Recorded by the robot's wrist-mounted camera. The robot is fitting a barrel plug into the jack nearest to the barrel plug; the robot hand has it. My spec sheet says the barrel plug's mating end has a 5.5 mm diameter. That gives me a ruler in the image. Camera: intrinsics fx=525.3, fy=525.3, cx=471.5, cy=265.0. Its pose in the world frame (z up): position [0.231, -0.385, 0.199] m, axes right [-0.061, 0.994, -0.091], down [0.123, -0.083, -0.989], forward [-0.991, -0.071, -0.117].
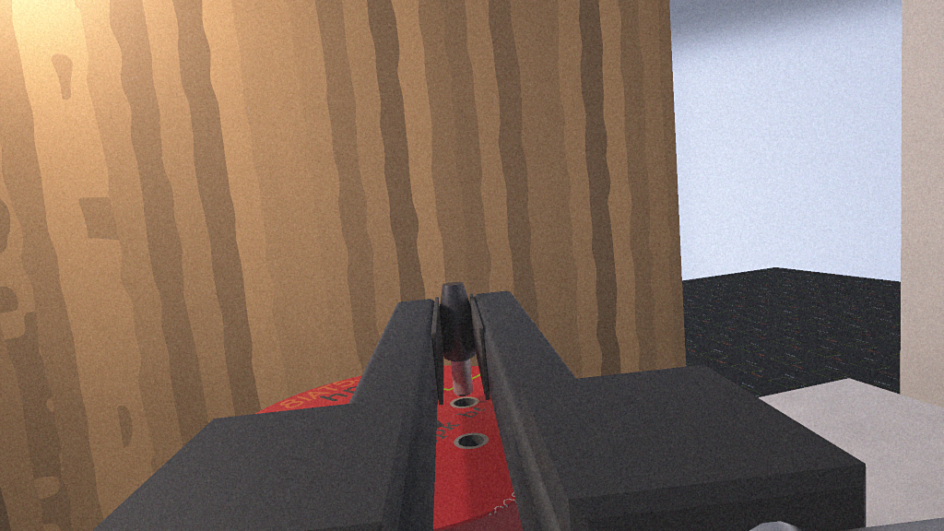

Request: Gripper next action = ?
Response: It's lined up and straight, so guide it straight in.
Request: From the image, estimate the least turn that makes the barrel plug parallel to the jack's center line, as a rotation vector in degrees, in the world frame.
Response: [0, 0, 0]
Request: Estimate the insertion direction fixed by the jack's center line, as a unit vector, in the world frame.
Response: [0.00, 0.00, -1.00]
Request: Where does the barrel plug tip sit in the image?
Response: (463,393)
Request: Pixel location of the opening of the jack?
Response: (464,402)
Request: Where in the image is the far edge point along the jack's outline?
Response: (464,398)
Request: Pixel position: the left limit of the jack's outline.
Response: (453,403)
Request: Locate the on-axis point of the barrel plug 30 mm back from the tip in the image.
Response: (453,288)
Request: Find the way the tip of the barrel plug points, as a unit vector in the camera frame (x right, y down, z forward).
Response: [0.09, 0.99, 0.12]
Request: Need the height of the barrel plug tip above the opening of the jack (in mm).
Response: 2.5 mm
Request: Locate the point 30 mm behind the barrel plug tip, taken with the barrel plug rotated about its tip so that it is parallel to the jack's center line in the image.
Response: (453,288)
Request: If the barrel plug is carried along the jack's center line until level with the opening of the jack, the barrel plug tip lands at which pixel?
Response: (464,402)
